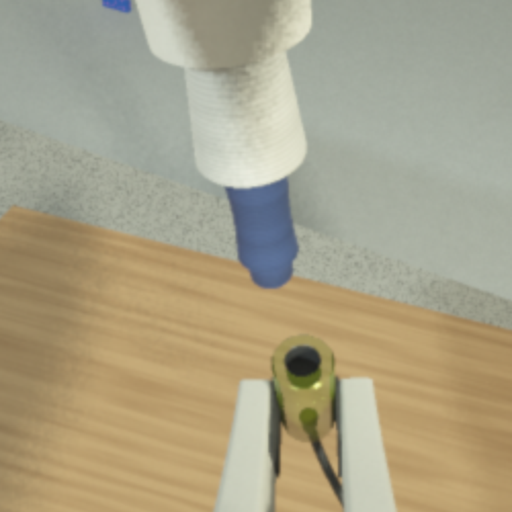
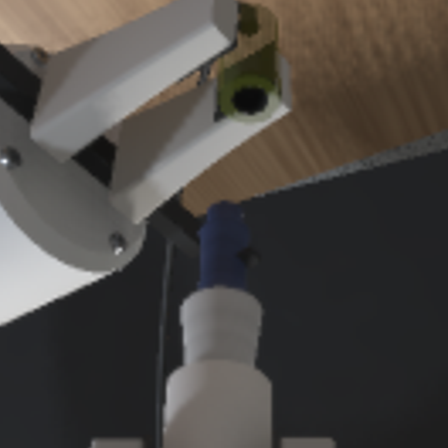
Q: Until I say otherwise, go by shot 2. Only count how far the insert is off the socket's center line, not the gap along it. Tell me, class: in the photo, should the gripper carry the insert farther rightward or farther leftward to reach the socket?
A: It should carry it farther rightward.
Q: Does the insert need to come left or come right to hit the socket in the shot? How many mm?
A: Right, 5 mm
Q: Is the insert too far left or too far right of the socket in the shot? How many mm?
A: Left, 5 mm
